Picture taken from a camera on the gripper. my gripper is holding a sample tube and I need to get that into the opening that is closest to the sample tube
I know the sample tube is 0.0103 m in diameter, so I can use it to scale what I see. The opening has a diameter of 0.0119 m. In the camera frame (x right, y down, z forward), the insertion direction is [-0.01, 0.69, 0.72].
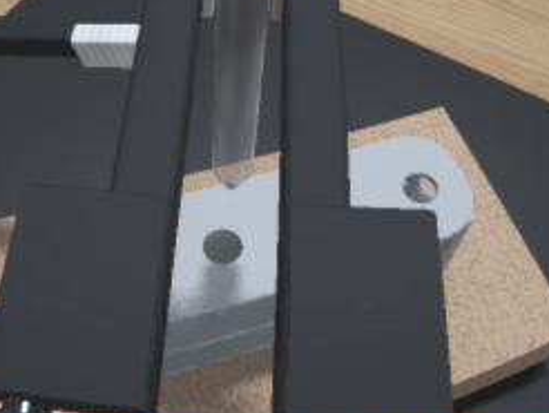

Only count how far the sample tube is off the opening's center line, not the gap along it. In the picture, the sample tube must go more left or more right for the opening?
More left

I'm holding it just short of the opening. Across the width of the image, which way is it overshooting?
To the right.

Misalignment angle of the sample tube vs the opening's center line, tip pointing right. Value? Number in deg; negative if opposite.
0.0

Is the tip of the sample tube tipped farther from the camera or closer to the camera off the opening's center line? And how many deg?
0.0°
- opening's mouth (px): [222, 246]
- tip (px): [230, 185]
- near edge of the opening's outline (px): [221, 264]
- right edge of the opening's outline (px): [242, 247]
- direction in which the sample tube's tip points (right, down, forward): [-0.01, 0.69, 0.72]
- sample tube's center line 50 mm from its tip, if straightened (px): [239, 56]
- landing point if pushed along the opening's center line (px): [226, 245]
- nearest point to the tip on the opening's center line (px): [226, 187]
